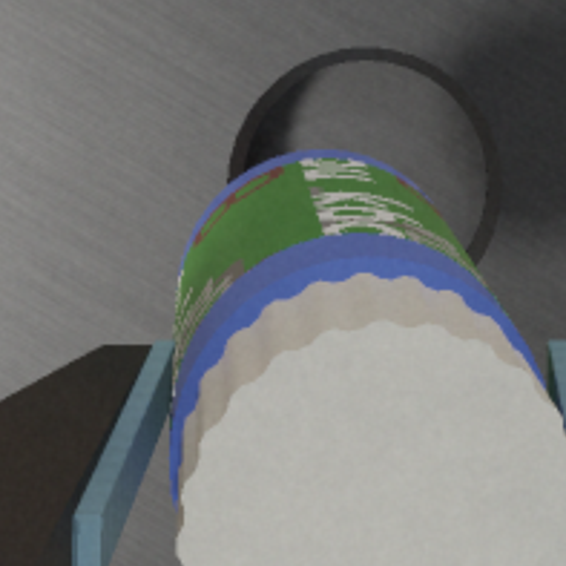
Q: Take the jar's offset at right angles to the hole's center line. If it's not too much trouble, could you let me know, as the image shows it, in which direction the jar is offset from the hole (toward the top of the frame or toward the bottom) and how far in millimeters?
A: Toward the bottom of the frame, 1.4 mm
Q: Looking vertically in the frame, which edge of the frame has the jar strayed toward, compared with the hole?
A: The bottom edge
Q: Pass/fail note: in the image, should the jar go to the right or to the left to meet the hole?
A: To the right
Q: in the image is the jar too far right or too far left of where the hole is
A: too far left
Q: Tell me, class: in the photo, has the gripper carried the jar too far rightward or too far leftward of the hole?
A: It has carried it too far leftward.
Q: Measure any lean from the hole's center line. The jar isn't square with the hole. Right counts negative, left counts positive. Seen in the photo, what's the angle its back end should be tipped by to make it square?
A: 6.6°
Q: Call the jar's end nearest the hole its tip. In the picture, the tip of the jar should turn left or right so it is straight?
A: right
